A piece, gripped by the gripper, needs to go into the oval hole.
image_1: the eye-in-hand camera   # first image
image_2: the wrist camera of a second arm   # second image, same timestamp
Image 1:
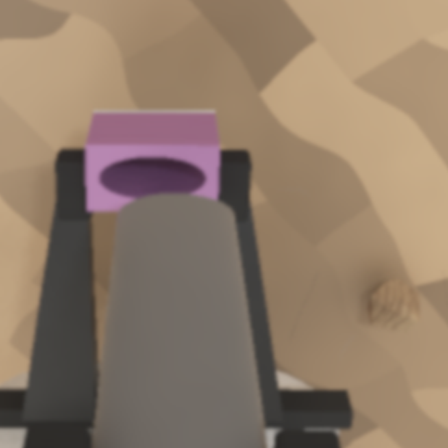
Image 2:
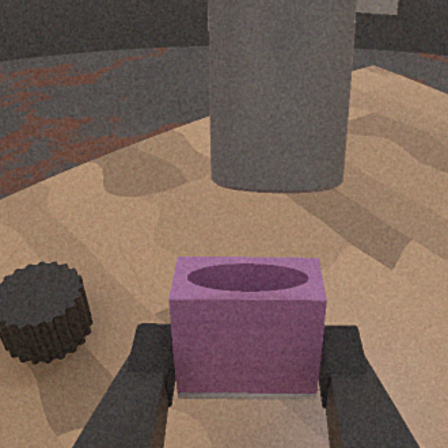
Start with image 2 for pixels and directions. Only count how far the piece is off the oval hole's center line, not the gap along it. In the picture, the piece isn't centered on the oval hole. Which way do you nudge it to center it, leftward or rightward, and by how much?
Leftward, 5 mm
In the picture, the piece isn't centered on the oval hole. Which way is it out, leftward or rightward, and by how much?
Rightward, 5 mm
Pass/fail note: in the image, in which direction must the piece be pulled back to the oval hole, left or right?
Left
